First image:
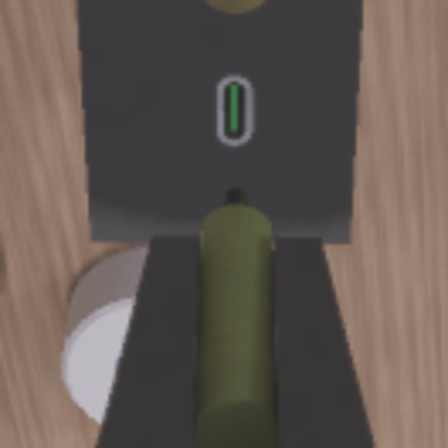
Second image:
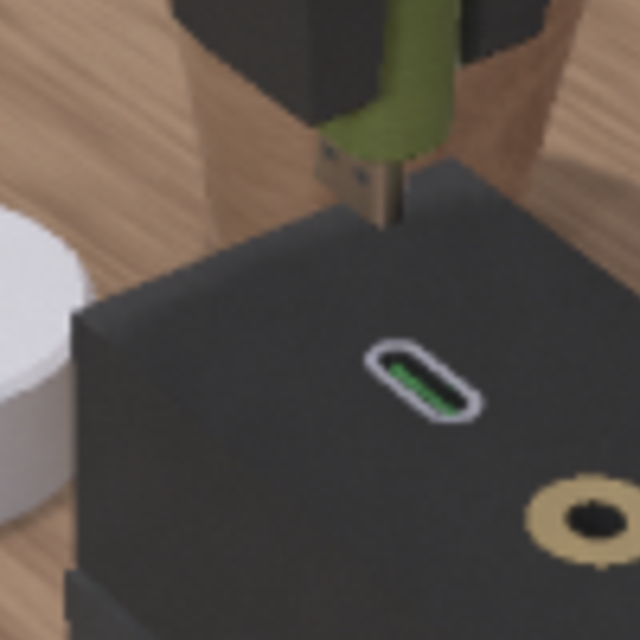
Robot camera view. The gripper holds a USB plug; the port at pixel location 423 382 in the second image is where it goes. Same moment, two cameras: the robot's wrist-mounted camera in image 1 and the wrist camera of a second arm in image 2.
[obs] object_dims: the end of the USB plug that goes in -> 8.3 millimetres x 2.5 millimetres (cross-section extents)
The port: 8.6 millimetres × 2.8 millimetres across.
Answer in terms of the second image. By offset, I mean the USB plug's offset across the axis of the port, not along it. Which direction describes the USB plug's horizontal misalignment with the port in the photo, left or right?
Left

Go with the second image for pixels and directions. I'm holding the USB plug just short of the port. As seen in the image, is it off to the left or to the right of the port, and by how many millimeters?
To the left, 5.1 mm

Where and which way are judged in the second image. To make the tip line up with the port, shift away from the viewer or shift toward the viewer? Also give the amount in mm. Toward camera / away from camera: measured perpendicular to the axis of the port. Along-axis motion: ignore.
toward, 5.7 mm

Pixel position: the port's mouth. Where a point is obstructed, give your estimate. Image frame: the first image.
(234, 111)

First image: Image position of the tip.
(236, 214)

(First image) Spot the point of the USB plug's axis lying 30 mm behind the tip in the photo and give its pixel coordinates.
(235, 384)

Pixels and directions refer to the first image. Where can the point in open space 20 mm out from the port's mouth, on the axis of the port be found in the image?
(233, 207)

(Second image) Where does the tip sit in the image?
(358, 198)

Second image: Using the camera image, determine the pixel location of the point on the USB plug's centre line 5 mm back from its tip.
(361, 137)

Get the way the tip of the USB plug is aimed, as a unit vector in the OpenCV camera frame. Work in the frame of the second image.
[0.01, 0.75, 0.66]

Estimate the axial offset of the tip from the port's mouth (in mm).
11.0 mm

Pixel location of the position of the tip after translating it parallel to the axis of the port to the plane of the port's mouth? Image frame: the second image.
(352, 329)

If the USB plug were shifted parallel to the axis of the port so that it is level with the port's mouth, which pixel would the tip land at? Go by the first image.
(236, 161)
